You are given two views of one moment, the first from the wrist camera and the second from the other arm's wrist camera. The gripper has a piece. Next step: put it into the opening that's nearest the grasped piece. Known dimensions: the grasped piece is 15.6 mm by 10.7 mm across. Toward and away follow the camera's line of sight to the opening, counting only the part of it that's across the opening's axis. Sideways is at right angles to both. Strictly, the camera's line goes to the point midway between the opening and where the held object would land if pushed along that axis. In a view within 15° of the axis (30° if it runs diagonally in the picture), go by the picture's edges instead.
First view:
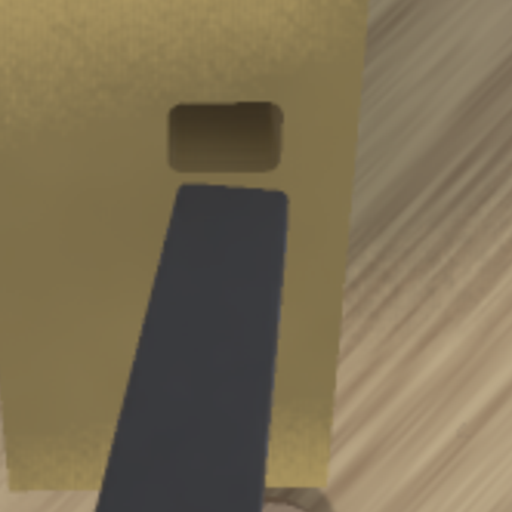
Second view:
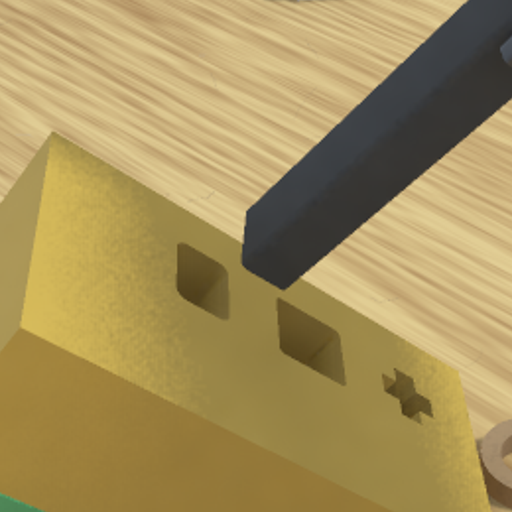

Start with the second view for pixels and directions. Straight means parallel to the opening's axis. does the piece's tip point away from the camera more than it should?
yes

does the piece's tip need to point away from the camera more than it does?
no

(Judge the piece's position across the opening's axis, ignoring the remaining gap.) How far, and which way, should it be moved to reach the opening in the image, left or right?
5 mm left

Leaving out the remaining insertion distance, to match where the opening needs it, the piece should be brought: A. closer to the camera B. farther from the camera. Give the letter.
A
